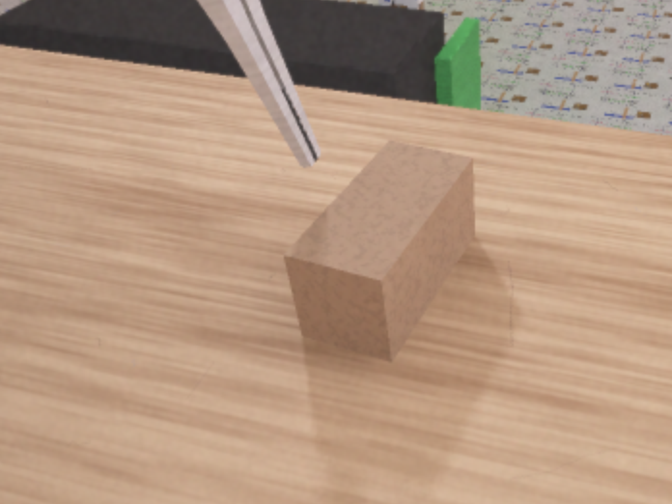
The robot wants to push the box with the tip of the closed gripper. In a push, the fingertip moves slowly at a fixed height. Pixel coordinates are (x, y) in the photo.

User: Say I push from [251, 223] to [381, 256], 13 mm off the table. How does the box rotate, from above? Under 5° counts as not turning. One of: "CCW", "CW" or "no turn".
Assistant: no turn
